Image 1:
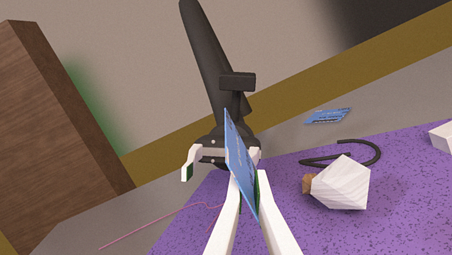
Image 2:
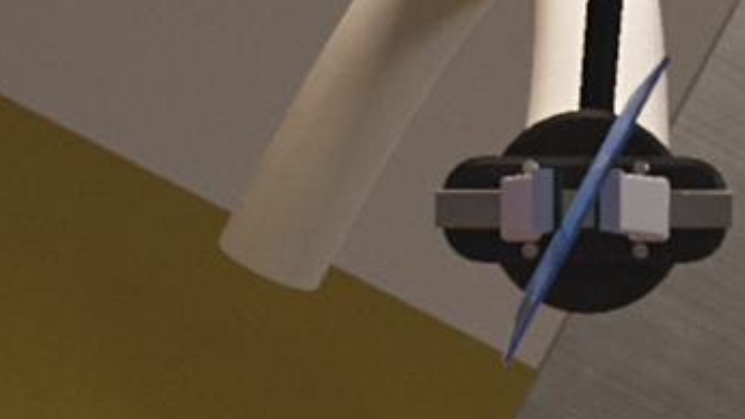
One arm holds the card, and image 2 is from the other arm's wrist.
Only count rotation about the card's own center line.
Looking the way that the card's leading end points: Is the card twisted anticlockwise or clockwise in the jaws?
anticlockwise

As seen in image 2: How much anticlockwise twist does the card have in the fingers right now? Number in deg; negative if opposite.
-28

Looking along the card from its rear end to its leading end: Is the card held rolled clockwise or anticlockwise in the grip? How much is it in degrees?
28° anticlockwise

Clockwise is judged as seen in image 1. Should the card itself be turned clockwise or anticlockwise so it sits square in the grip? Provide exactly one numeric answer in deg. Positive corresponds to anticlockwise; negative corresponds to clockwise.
-28
